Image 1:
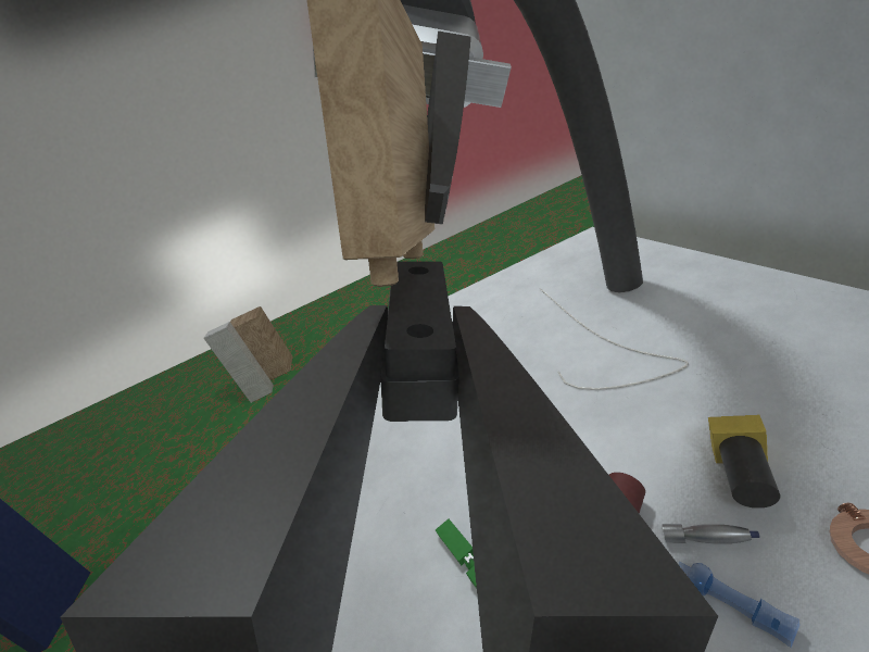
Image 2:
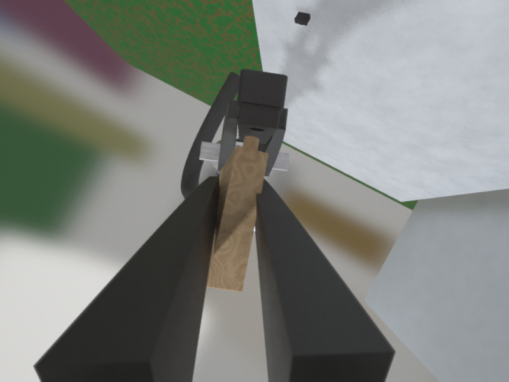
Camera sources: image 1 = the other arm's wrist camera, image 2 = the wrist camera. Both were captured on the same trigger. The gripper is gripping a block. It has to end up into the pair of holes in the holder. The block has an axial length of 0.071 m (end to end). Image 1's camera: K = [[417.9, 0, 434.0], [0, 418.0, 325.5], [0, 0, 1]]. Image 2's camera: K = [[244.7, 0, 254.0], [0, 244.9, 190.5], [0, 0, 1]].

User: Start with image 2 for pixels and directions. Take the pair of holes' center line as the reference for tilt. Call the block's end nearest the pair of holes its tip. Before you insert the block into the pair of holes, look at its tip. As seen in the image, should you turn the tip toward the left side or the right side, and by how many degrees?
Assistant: The left side, 5 degrees

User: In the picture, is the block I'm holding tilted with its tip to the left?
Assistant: No
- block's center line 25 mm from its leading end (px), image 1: (393, 187)
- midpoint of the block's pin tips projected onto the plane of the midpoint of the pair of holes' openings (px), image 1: (401, 293)
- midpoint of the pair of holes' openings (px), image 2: (254, 136)
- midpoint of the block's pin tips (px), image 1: (401, 268)

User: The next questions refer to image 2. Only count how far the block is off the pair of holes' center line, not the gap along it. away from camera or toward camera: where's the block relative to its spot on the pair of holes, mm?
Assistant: toward camera, 2 mm

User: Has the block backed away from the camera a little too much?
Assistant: No

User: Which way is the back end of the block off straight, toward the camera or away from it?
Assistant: Toward the camera, by 12°.
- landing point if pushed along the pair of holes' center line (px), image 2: (244, 134)
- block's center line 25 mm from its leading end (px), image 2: (234, 190)

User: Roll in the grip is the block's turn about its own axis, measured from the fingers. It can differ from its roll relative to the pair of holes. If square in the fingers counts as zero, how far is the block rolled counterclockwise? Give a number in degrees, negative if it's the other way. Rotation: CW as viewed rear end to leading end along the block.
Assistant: -11
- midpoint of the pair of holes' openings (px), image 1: (419, 296)
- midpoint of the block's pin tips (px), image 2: (243, 149)

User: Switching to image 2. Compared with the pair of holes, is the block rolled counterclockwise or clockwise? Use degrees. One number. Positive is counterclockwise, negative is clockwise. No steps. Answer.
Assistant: -9
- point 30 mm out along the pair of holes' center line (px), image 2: (248, 186)

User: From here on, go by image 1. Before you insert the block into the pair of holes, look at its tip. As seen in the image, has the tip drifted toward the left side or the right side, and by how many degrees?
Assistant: The right side, 5 degrees

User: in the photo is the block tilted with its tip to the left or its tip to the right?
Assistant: right
